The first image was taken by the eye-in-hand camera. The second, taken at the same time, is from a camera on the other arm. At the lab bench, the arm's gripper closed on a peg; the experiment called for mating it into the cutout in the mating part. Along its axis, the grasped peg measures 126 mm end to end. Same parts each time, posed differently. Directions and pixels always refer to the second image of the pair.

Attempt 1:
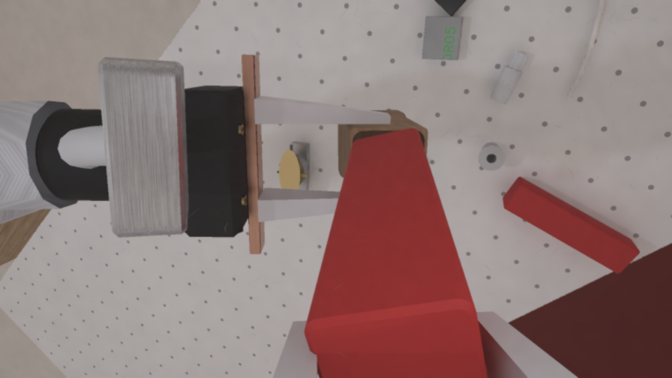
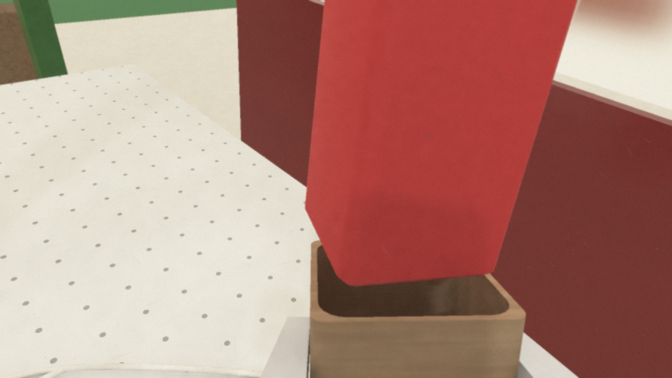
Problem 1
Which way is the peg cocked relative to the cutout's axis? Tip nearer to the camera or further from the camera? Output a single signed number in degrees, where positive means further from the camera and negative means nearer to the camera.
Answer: +8
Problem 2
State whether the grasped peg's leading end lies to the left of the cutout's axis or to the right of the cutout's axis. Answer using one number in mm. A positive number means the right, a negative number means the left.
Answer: -2
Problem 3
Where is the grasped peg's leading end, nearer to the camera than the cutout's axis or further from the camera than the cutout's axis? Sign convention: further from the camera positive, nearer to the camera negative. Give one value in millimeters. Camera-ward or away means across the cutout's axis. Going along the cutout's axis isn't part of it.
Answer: -1
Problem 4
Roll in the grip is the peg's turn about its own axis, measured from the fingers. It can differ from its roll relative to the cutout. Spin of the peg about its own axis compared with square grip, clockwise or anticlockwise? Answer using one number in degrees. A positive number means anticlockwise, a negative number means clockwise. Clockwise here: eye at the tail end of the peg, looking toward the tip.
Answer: +14
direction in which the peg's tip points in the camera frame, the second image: [-0.12, 0.91, 0.39]
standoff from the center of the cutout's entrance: 7 mm

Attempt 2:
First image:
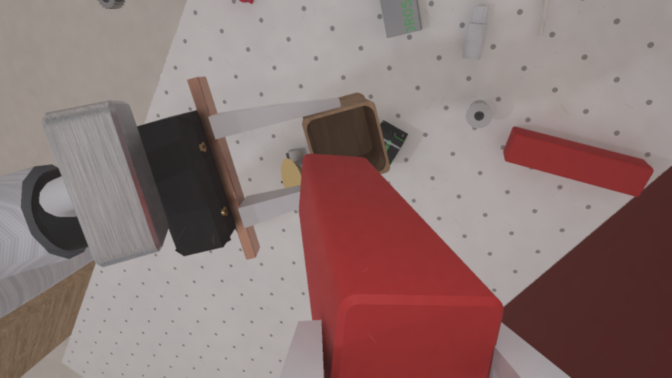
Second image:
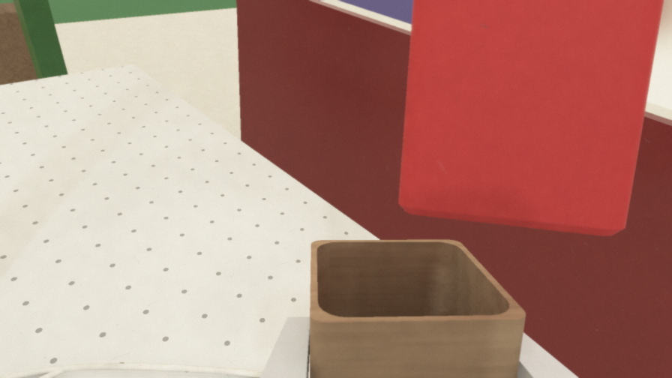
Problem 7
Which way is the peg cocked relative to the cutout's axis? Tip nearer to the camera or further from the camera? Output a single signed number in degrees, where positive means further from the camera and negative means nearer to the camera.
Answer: -4
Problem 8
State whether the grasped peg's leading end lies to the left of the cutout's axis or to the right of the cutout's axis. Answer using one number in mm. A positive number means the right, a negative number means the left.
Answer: +17
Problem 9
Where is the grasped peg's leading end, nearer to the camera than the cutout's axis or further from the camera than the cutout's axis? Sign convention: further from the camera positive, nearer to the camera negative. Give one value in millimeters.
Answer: -7
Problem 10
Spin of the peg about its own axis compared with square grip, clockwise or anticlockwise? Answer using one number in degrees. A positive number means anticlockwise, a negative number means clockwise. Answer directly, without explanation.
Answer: -6
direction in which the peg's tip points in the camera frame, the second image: [-0.05, 0.98, 0.17]
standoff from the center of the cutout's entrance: 18 mm

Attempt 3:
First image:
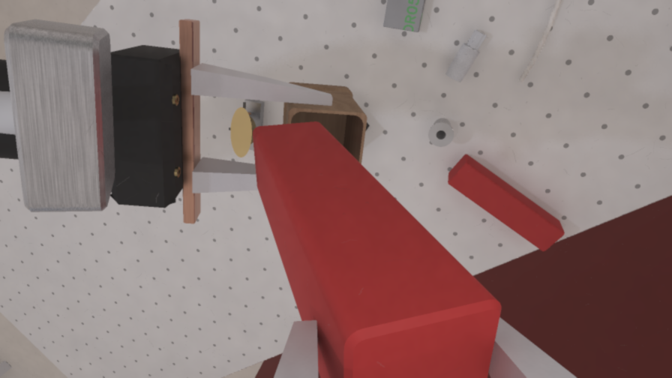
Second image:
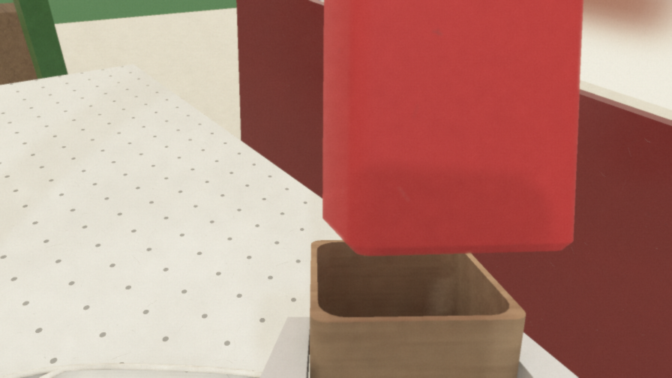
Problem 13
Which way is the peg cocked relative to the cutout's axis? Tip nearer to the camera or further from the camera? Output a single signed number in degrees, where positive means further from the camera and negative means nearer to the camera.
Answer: -10
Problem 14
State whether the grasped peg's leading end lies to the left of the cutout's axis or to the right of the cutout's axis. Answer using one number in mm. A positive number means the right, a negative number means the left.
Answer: +4
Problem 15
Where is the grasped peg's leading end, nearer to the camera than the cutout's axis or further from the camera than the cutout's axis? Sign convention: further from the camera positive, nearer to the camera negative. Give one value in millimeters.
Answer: -17
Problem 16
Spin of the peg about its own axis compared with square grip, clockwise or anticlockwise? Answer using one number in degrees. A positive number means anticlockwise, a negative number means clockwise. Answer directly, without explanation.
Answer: 0
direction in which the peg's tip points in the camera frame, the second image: [-0.01, 1.00, 0.06]
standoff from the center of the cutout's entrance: 15 mm
